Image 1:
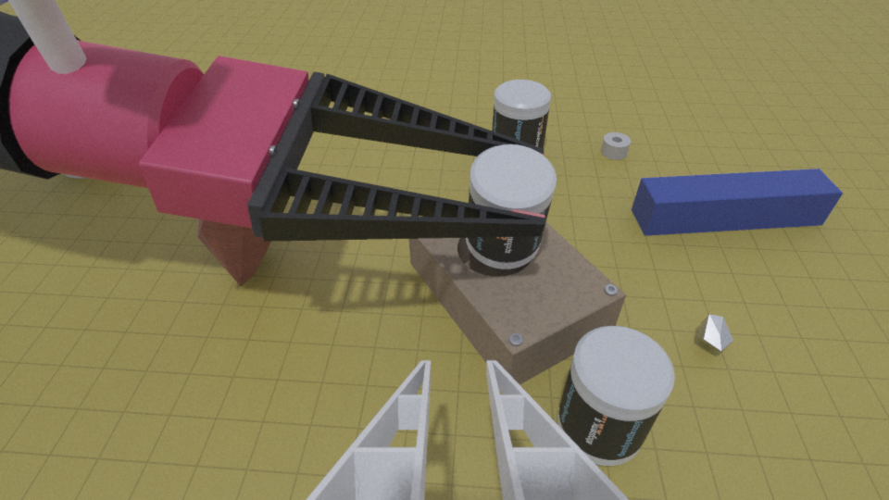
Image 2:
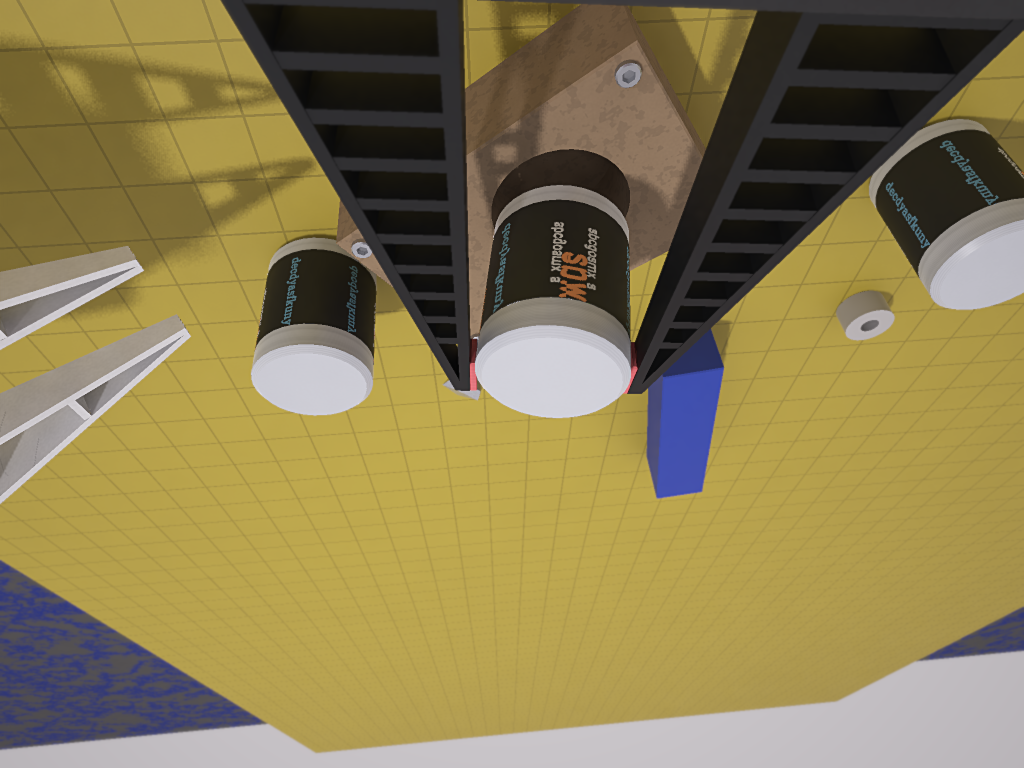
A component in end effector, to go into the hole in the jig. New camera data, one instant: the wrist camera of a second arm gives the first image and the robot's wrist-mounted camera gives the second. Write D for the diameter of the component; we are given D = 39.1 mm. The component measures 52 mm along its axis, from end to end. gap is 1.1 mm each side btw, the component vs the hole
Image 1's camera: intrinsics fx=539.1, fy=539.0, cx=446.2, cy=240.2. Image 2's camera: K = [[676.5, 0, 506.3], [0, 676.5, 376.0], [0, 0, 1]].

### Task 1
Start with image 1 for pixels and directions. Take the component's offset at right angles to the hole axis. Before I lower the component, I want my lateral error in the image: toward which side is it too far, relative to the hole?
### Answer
The right.

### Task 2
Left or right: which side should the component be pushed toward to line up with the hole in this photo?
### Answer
left

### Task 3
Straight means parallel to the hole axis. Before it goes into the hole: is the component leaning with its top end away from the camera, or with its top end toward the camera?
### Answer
toward

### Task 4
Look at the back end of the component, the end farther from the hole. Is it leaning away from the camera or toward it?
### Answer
Toward it

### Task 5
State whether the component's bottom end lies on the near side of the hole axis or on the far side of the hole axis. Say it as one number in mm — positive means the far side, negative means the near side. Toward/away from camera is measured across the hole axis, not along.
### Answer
-0.3
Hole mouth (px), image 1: (495, 248)
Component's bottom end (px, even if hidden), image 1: (502, 240)
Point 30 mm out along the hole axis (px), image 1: (499, 205)
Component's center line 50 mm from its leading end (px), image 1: (513, 175)
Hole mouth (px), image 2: (560, 209)
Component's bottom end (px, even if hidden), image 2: (561, 234)
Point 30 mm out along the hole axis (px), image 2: (575, 282)
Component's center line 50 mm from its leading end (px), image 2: (552, 373)
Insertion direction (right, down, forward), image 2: [-0.09, -0.80, 0.59]
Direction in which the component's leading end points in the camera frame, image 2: [0.09, -0.82, 0.57]
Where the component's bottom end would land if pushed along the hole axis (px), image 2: (558, 218)
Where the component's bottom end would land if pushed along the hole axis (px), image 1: (501, 249)

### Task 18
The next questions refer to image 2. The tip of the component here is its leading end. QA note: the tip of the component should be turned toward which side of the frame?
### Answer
Left
